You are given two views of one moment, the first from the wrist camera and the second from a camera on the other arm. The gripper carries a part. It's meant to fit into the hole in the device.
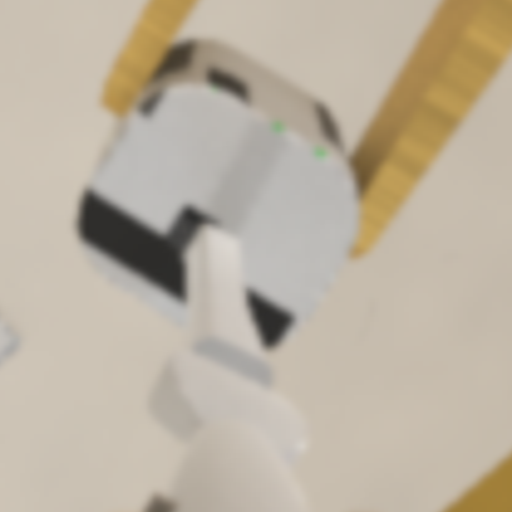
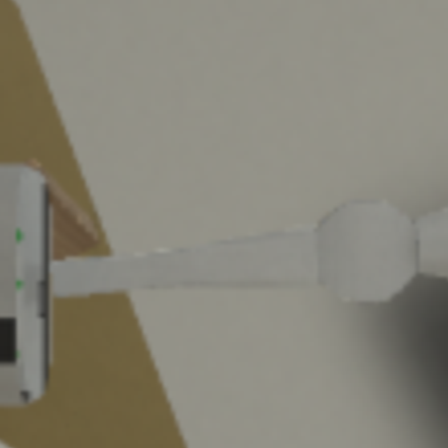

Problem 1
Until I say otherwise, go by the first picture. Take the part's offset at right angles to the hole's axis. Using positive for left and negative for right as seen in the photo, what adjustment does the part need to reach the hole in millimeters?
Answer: +1.9 mm
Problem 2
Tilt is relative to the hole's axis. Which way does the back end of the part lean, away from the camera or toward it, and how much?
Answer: Away from the camera, 5 degrees.
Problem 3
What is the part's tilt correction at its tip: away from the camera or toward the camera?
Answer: The tip needs 5° away from the camera.
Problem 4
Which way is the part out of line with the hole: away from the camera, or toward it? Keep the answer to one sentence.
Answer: It is out of line away from the camera.
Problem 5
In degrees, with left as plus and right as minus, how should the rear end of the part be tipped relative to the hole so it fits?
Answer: +4°
